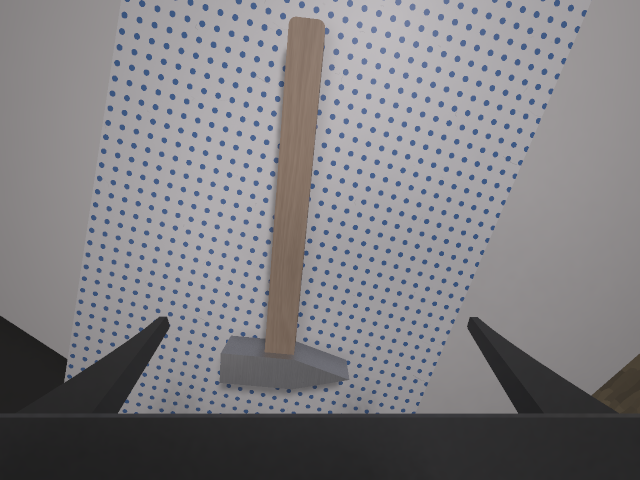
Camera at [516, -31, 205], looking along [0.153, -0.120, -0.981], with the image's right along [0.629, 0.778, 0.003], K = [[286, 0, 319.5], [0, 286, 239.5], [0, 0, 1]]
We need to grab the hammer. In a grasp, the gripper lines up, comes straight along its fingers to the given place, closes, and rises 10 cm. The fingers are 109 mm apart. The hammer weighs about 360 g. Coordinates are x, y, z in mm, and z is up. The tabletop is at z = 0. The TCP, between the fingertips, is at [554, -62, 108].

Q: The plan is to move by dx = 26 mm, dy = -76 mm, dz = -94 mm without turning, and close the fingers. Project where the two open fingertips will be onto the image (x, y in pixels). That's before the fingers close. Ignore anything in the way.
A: [186, 346] and [335, 347]

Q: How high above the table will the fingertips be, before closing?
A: 14 mm

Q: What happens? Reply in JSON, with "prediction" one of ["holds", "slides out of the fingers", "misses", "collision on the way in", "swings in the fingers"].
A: {"prediction": "holds"}
